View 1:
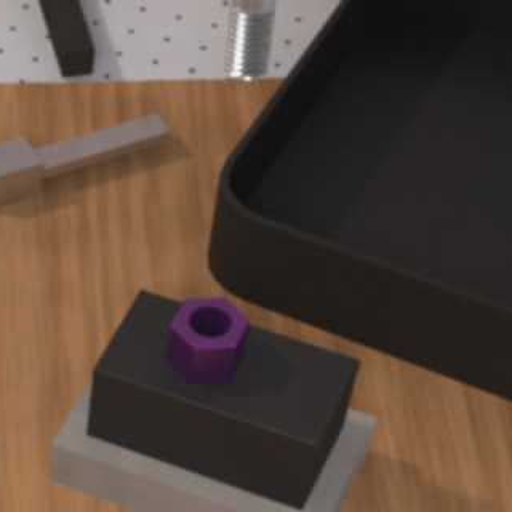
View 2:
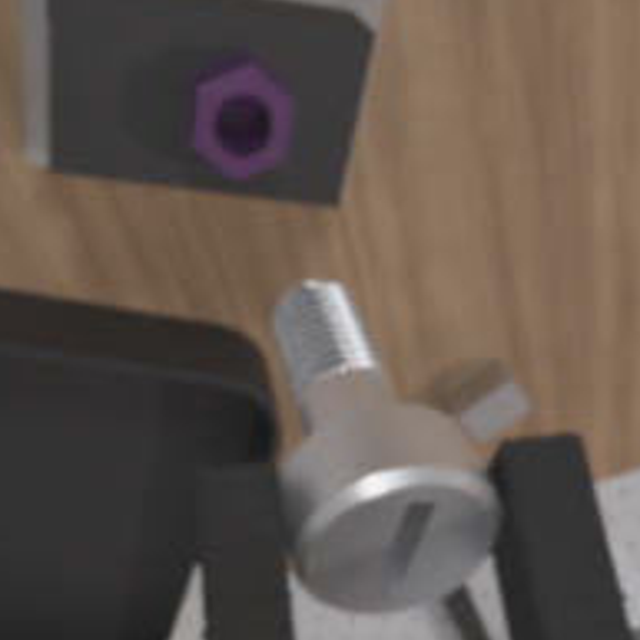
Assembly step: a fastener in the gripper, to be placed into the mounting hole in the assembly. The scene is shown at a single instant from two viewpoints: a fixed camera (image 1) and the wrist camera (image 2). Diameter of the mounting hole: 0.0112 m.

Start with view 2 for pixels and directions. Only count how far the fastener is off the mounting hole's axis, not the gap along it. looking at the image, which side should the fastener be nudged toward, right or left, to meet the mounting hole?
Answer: left
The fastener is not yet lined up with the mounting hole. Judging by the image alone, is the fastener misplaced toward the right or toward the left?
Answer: Toward the right
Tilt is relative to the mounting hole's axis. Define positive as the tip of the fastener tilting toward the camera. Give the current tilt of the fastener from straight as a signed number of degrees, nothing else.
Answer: 8
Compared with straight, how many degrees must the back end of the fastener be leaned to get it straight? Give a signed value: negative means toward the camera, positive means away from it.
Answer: -8°
